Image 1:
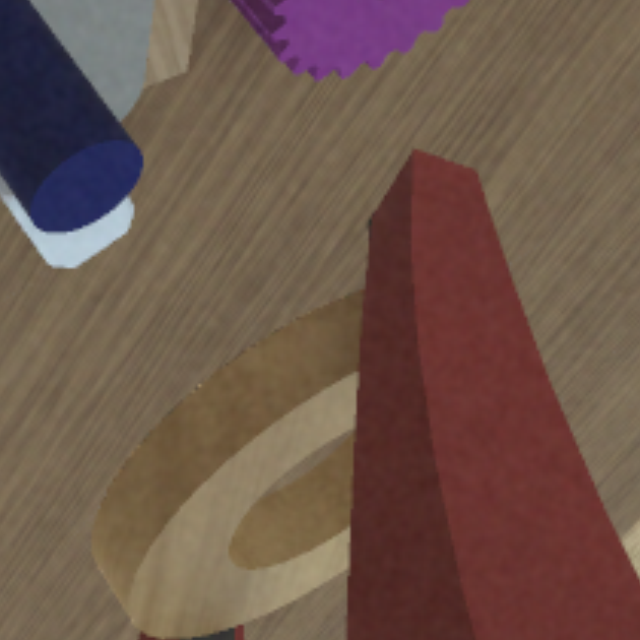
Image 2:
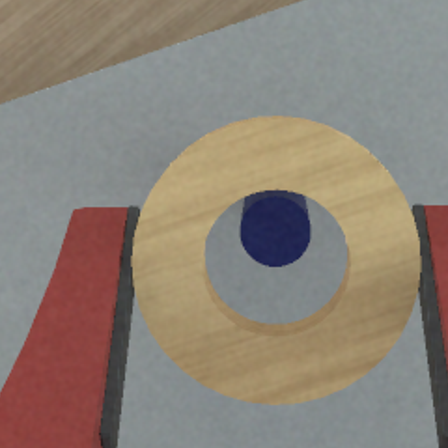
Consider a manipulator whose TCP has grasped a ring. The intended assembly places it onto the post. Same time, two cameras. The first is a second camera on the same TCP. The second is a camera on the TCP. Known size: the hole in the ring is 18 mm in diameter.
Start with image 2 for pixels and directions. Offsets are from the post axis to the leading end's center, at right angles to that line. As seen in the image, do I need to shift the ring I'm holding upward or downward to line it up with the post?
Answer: downward
